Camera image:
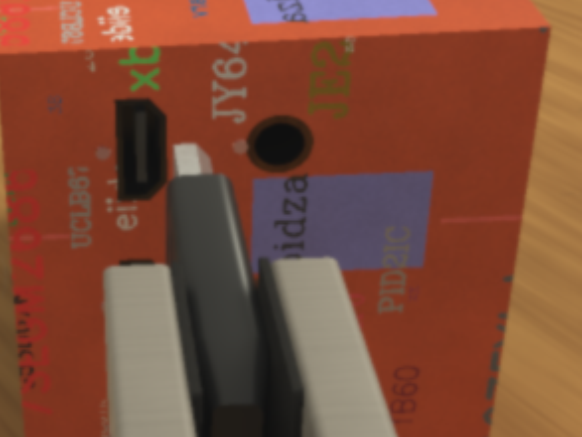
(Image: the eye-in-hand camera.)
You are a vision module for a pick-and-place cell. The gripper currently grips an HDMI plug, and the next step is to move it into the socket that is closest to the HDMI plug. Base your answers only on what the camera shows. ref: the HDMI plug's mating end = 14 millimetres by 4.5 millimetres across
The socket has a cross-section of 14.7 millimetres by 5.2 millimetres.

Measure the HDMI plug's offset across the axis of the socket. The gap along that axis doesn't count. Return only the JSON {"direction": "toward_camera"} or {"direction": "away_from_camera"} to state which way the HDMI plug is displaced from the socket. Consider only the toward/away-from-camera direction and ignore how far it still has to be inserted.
{"direction": "toward_camera"}
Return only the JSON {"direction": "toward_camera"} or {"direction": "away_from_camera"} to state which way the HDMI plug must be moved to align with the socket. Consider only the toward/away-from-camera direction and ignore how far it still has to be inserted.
{"direction": "away_from_camera"}
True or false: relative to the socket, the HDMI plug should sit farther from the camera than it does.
True
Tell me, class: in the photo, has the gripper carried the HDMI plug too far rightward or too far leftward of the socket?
It has carried it too far rightward.
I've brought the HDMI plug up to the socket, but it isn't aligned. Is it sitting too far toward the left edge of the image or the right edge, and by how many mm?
The right edge, 6 mm
